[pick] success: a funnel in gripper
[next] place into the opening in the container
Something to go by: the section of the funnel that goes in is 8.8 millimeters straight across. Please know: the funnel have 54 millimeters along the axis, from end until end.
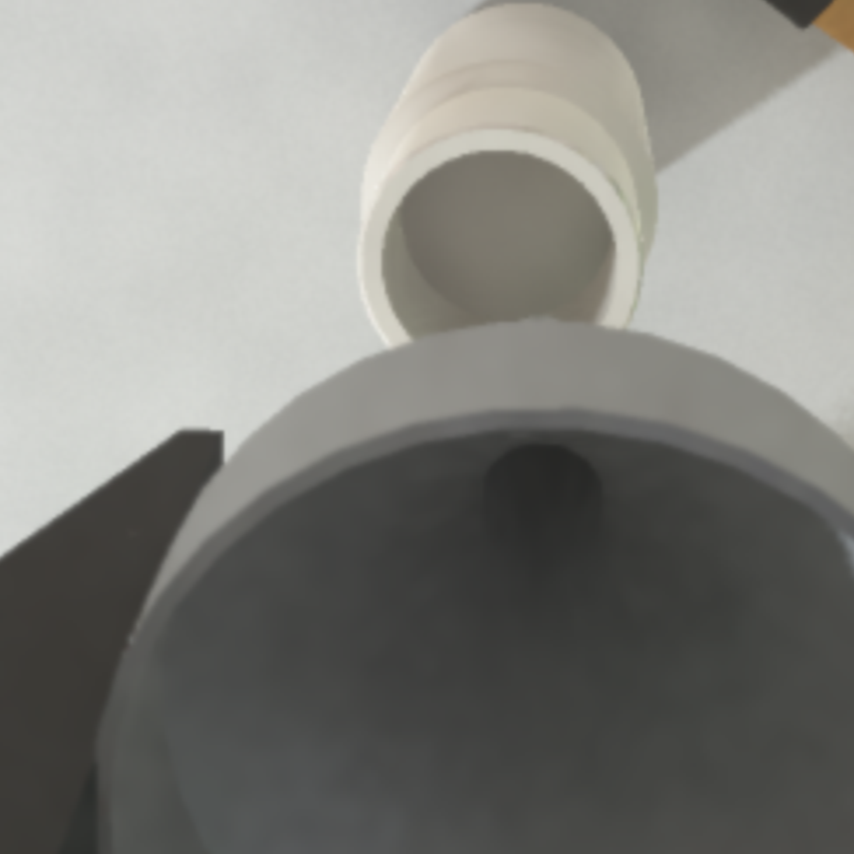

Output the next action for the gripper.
Move the funnel 3.8 mm to the left. Then slide it straight in.

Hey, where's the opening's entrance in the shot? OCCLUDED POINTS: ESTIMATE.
(499, 265)

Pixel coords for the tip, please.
(540, 365)

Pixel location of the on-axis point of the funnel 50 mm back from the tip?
(544, 781)

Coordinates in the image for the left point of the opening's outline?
(382, 251)

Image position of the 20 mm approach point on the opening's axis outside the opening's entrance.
(485, 345)

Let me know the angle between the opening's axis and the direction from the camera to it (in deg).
16°

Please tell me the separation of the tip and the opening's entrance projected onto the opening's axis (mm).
17.8 mm

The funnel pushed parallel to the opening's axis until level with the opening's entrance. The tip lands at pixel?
(545, 291)

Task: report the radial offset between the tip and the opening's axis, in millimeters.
4.2 mm
